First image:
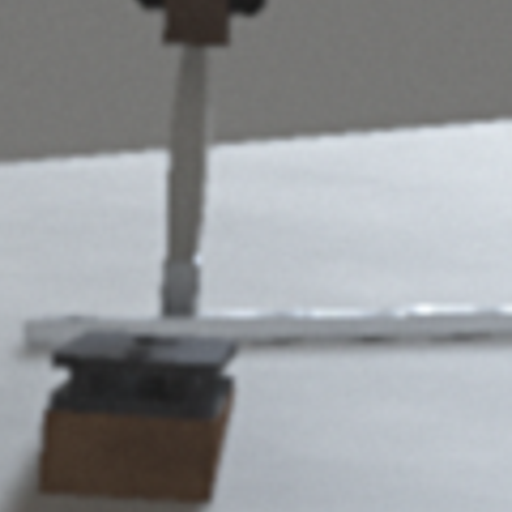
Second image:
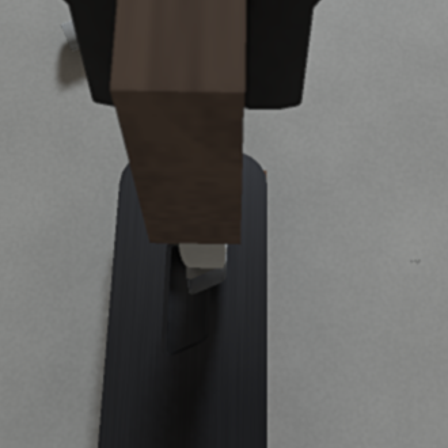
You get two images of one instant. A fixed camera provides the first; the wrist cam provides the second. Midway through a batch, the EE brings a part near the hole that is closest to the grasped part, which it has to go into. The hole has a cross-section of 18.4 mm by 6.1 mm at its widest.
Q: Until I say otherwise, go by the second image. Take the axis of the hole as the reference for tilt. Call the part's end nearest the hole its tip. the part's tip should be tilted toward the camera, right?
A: yes
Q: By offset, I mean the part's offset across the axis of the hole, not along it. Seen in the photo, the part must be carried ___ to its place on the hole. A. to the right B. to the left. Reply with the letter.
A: B
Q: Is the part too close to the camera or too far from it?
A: Too far
